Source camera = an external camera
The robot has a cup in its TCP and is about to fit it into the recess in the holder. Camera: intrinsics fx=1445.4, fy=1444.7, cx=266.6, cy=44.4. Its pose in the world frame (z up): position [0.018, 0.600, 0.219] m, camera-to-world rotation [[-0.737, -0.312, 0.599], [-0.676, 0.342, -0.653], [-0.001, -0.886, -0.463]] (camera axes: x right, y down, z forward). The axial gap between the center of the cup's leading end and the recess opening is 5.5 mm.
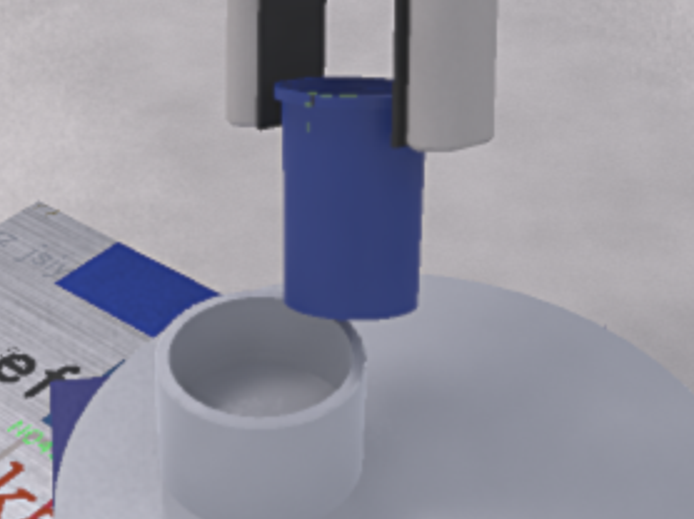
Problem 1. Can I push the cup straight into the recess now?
No. Tilt the cup's top 22 degrees toward the camera, pivoting on its bottom. Move the cup 16.0 mm left and 8.4 mm toward the camera. Then push it straight in.
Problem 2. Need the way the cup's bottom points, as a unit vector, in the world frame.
[-0.24, 0.29, -0.93]
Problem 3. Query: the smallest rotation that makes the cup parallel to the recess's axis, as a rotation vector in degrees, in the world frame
[-17, -14, 0]
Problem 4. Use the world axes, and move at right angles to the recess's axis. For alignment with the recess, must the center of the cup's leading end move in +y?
Yes
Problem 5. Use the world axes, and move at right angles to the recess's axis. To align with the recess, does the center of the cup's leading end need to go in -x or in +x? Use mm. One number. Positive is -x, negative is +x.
-6.7
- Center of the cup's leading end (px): [350, 301]
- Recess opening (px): [260, 353]
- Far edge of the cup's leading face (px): [348, 283]
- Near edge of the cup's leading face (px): [352, 320]
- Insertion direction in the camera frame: [0.00, 0.89, 0.46]
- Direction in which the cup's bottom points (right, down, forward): [-0.02, 0.99, 0.10]
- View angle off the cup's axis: 74 degrees
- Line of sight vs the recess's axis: 50 degrees
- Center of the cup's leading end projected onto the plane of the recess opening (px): [349, 325]
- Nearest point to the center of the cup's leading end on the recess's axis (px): [260, 329]
